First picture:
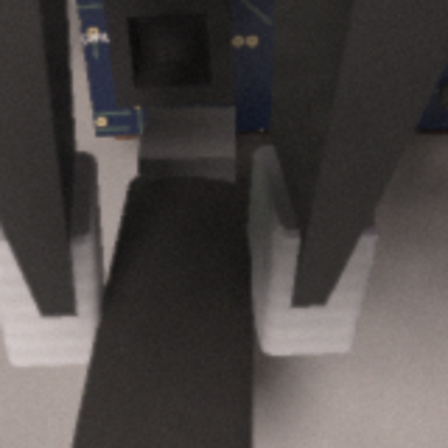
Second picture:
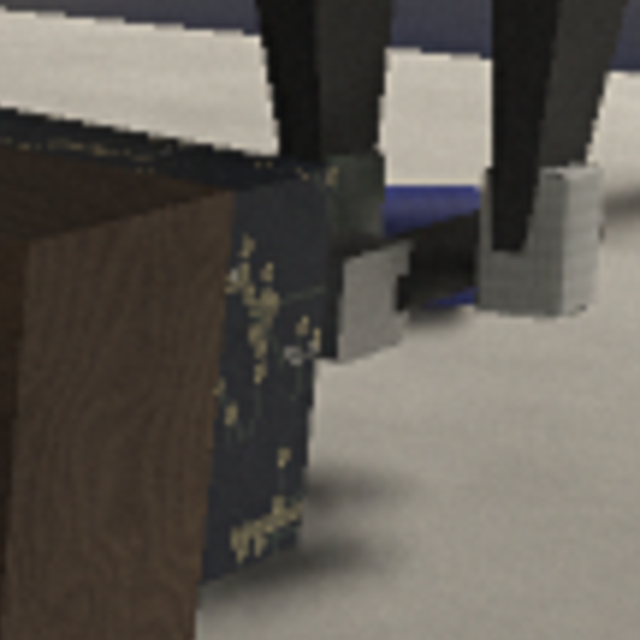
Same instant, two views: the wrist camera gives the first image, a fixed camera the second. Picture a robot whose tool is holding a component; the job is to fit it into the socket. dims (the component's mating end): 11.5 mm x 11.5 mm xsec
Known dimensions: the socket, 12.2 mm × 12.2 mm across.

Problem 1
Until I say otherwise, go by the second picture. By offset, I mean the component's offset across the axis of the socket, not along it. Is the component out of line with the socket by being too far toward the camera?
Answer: No

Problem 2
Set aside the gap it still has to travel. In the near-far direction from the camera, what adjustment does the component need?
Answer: Move it nearer the camera.

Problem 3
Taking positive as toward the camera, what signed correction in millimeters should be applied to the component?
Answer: +6.4 mm

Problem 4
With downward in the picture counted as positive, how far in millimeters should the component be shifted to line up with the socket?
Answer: -3.9 mm

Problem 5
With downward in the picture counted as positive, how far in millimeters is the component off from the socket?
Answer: +3.9 mm

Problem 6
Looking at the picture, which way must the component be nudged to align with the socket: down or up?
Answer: Up
